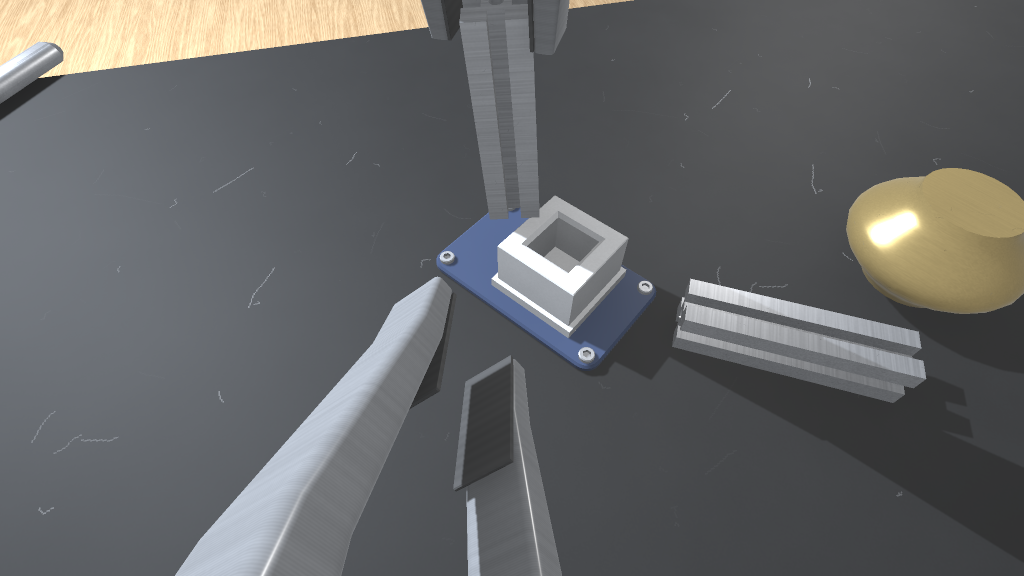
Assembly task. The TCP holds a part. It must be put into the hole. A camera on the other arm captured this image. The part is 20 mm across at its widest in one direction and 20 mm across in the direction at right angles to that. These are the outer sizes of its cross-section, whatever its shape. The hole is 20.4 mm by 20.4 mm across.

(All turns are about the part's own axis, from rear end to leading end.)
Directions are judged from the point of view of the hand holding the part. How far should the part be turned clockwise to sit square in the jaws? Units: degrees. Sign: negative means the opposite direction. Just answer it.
19

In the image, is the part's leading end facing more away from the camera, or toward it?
Away

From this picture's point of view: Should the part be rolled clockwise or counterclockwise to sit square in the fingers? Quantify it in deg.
Clockwise, 19°

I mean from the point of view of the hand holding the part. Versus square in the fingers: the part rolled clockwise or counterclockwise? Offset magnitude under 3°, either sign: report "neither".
Counterclockwise
